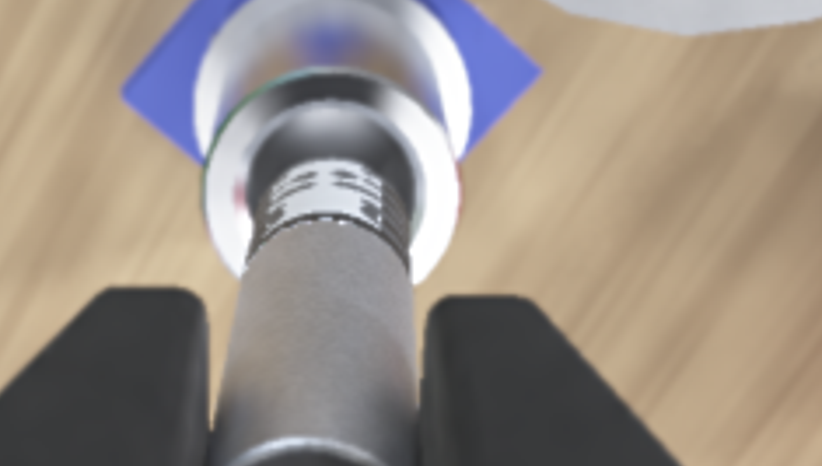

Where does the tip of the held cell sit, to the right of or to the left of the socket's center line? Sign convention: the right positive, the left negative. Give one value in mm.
0.0
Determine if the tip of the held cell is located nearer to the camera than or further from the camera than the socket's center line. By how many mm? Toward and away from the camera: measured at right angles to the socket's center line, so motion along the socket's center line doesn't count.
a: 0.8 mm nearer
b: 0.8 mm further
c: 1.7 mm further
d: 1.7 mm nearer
d
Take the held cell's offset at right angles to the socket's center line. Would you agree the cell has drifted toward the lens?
Yes
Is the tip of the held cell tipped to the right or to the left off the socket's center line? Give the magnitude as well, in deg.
Right, 1 degree
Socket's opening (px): [330, 197]
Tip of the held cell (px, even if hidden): [331, 236]
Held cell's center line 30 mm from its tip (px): [317, 421]
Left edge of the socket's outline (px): [244, 196]
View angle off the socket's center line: 17 degrees
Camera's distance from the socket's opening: 13.8 cm
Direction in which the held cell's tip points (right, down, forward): [0.04, -0.41, 0.91]
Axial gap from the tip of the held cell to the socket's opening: 14.3 mm
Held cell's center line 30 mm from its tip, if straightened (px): [329, 421]
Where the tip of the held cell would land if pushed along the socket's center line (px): [331, 173]
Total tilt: 1 degree
